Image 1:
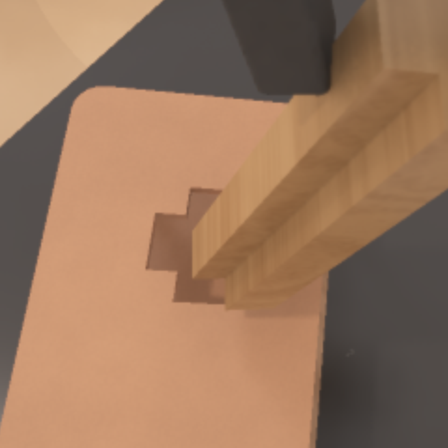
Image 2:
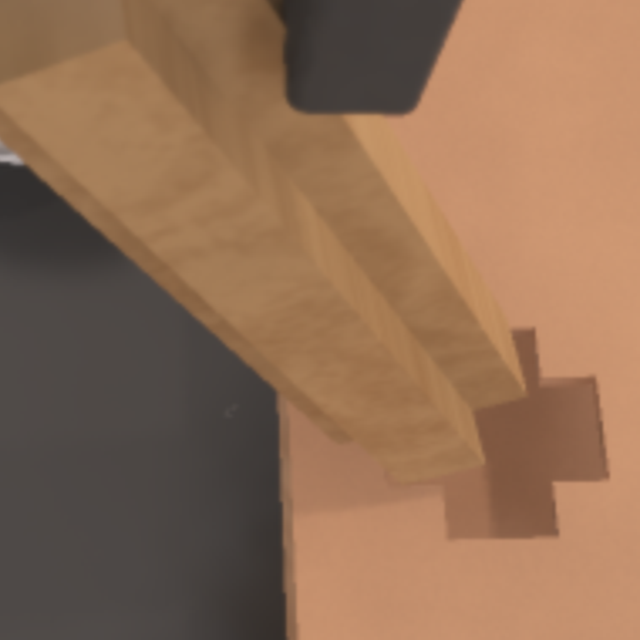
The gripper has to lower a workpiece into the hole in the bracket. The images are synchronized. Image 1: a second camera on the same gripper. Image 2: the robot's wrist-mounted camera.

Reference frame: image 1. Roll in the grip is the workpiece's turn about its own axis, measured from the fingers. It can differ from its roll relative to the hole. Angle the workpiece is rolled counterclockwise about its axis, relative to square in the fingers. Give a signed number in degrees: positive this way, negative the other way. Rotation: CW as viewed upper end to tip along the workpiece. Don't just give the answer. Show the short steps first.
Across its tip, its midline runs from (246, 202) to (249, 309)
Square in the fingers, that would run from (253, 203) to (241, 309)
So it's rolled about 8° counterclockwise
Answer: +8
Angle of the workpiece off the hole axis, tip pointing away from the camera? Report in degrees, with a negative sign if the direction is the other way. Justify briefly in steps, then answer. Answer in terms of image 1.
Tip at (247, 255)
50 mm back along its center line: (320, 185)
If it were straight, that would be at (240, 172)
The difference has a component of 22.0 px toward the camera
At about 5.38 px/mm, that's 22.0 / 5.38 = 4.1 mm
Its upper end leans asin(4.1 / 50) = 5° that way, so its tip points away from the camera
Answer: +5
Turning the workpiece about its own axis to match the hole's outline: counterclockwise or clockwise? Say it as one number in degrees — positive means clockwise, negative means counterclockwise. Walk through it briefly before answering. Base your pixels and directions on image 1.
Across its tip, its midline runs from (246, 202) to (249, 309)
Matched to the hole, that would run from (254, 203) to (241, 309)
So it's rolled about 8° counterclockwise
Answer: +8
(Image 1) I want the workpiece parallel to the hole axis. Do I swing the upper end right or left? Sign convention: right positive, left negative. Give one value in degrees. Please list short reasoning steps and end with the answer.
Tip at (247, 255)
50 mm back along its center line: (320, 185)
If it were straight, that would be at (240, 172)
The difference has a component of 76.8 px right
At about 5.87 px/mm, that's 76.8 / 5.87 = 13.1 mm
Its upper end leans asin(13.1 / 50) = 15° that way, so its tip points left
Answer: -15
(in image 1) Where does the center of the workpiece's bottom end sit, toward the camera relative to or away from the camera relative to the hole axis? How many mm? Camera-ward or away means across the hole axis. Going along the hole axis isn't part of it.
Toward, 6.4 mm
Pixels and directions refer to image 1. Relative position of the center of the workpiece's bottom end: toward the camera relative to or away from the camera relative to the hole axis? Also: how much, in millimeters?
Toward, 6.4 mm
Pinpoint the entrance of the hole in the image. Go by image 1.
(212, 244)
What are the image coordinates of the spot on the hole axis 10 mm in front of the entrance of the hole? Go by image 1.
(209, 231)
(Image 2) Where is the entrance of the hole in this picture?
(492, 431)
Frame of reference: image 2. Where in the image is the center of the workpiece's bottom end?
(421, 382)
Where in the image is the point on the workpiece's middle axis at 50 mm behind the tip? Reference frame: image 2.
(297, 232)
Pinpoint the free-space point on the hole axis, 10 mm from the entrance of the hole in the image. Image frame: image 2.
(498, 408)
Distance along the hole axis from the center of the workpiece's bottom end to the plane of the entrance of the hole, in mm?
8.2 mm
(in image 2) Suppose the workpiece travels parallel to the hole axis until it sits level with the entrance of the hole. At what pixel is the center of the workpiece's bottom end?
(419, 401)
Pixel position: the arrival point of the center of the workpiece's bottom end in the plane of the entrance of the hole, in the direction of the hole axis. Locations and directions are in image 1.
(248, 265)
